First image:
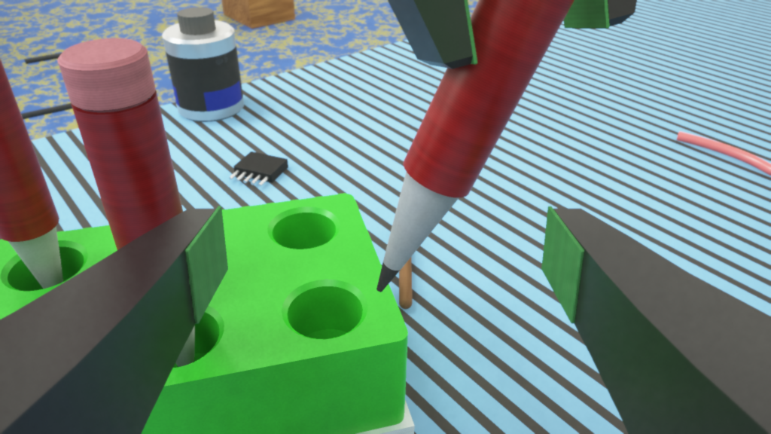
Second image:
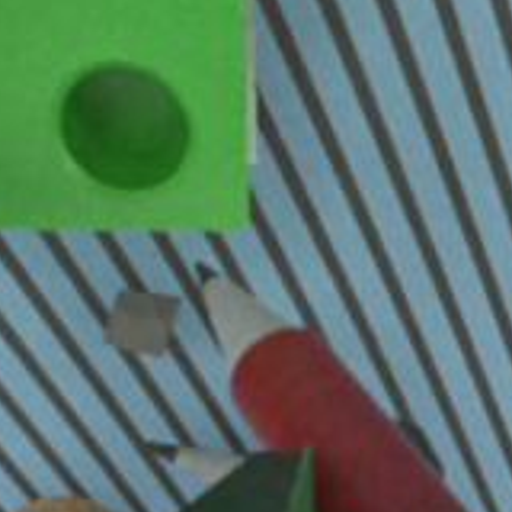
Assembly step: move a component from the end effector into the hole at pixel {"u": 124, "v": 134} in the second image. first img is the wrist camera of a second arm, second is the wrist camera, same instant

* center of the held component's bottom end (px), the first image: (379, 289)
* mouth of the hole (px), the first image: (324, 307)
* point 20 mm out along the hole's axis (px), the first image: (321, 259)
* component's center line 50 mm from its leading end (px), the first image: (454, 140)
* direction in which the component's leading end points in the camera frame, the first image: [-0.37, 0.80, 0.48]
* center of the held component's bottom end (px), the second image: (198, 265)
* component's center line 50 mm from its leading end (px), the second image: (309, 412)
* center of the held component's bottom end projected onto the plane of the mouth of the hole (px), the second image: (201, 220)
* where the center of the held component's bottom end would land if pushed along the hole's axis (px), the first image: (379, 338)

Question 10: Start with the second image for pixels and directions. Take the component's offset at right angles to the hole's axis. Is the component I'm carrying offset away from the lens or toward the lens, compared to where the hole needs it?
It's offset away from the lens.

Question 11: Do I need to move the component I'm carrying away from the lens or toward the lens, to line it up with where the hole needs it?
I need to move it toward the lens.

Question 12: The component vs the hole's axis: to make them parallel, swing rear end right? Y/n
no

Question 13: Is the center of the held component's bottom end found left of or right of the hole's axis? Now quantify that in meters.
right, 0.017 m

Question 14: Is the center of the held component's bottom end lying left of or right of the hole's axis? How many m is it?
right, 0.017 m

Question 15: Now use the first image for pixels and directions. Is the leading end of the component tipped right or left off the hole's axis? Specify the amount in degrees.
left, 22°

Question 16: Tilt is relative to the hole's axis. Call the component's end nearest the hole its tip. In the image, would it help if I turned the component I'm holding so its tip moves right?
Yes
